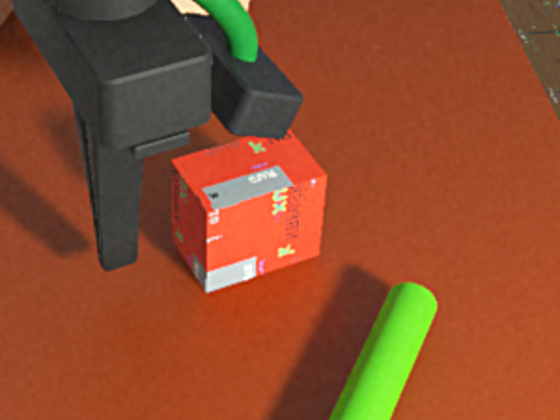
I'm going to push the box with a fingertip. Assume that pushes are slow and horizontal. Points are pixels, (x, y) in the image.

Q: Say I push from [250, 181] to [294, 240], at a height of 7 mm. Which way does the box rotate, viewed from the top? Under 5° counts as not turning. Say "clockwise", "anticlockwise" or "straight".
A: clockwise
